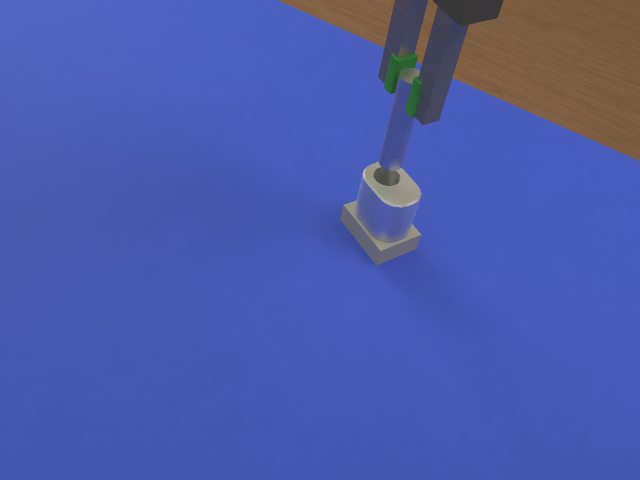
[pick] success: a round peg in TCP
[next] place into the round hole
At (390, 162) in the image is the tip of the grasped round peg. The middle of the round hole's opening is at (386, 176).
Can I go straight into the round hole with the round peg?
Yes. It's lined up and straight, so push it straight in.
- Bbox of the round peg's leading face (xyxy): [378, 154, 402, 170]
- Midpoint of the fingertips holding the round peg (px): (407, 100)
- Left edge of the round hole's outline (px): (373, 172)
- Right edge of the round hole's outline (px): (400, 179)
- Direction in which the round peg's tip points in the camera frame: [-0.12, 0.66, 0.74]
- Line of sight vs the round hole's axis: 48 degrees
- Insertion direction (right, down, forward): [-0.12, 0.66, 0.74]
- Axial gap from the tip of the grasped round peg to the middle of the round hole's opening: 11.6 mm
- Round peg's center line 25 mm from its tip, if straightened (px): (398, 130)
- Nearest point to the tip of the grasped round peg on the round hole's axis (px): (390, 162)
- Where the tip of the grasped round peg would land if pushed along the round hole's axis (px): (386, 176)
